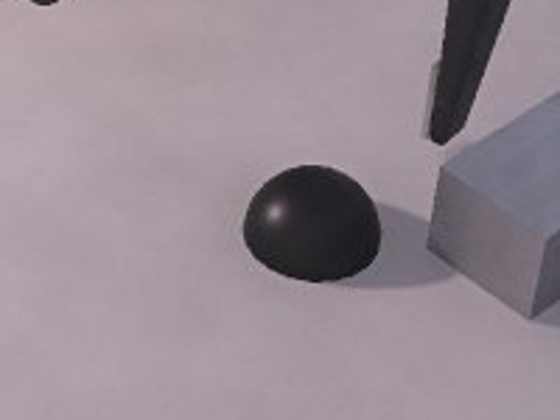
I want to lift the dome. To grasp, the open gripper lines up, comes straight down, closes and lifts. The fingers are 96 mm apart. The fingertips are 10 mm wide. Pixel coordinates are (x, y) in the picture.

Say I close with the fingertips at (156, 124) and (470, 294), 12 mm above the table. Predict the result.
It slips out of the fingers as they lift.
